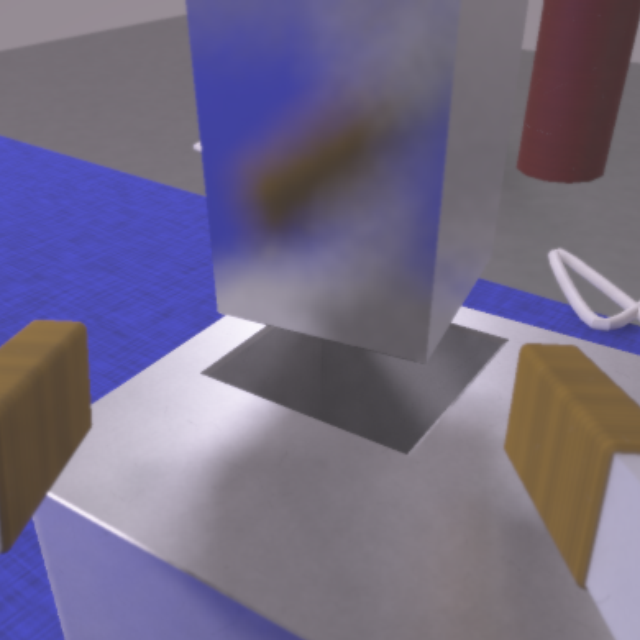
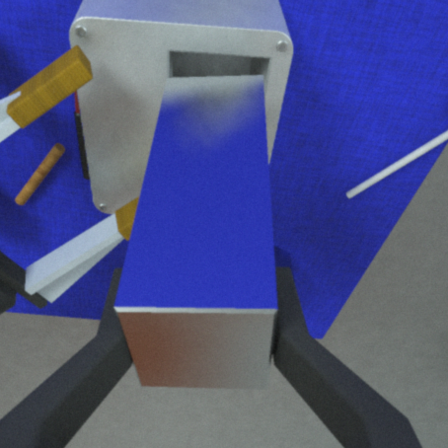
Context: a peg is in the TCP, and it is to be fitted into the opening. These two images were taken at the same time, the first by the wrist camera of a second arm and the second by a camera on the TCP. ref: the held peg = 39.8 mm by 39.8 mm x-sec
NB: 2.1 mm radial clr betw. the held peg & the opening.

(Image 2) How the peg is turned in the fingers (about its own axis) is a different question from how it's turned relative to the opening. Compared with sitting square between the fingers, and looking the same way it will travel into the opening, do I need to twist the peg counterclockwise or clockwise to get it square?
clockwise
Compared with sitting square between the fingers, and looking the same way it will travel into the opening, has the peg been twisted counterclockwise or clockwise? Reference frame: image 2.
counterclockwise
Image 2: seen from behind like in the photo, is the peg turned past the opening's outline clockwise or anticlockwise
anticlockwise
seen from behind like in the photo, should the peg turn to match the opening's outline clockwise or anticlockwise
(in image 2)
clockwise
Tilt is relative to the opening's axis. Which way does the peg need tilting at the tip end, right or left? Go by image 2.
Left
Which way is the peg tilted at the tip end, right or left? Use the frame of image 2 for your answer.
Right
